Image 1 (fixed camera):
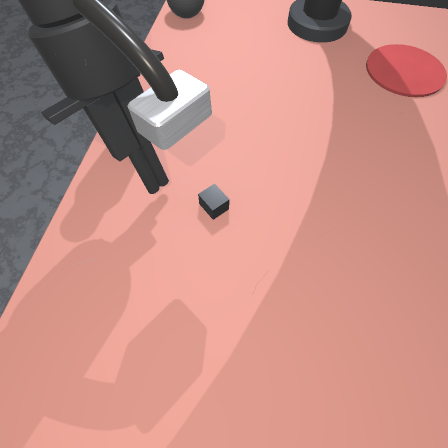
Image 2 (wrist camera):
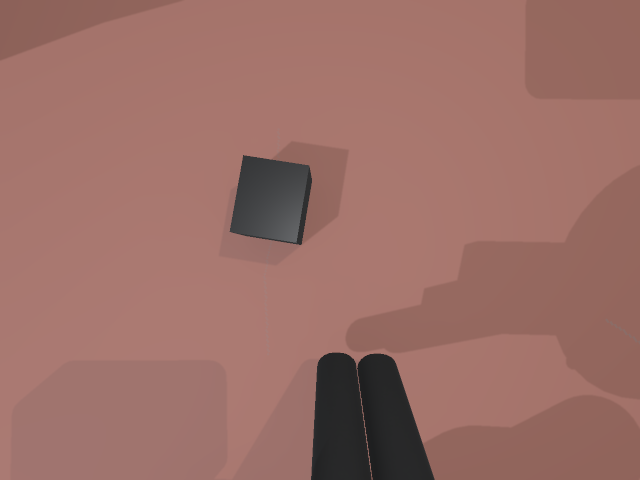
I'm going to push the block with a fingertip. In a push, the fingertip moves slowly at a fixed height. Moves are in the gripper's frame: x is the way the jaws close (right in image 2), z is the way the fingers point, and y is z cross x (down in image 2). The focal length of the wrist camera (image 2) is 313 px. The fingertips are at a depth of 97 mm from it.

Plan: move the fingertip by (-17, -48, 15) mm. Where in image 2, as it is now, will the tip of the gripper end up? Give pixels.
(304, 203)

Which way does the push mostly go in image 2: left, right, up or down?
up

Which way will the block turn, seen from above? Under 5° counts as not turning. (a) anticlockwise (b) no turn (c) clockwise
a
